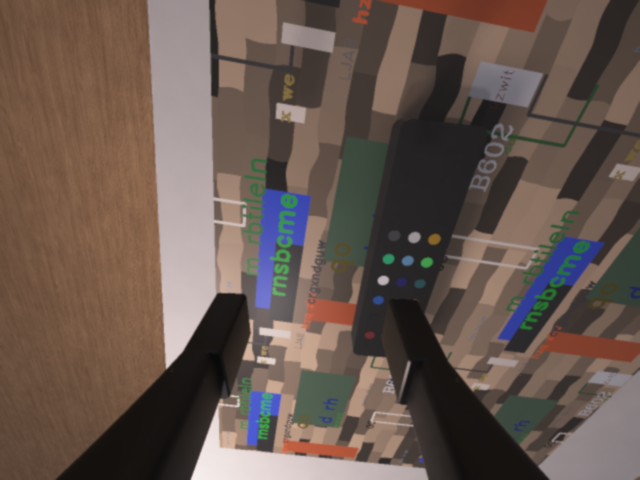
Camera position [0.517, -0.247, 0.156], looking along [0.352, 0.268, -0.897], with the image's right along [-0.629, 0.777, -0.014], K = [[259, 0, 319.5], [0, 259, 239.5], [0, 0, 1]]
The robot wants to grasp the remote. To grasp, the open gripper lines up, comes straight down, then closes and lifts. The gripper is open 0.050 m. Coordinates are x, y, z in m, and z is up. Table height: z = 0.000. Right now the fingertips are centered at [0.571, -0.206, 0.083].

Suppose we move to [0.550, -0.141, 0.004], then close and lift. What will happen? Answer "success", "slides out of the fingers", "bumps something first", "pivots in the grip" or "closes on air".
bumps something first

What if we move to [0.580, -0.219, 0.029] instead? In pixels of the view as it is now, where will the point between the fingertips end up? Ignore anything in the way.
[291, 247]

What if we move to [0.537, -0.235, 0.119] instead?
[301, 268]

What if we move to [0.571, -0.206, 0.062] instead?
[318, 284]

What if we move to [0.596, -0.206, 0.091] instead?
[275, 372]

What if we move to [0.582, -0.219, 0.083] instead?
[270, 320]

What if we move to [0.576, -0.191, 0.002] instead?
[332, 247]

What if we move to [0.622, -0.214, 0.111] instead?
[199, 457]
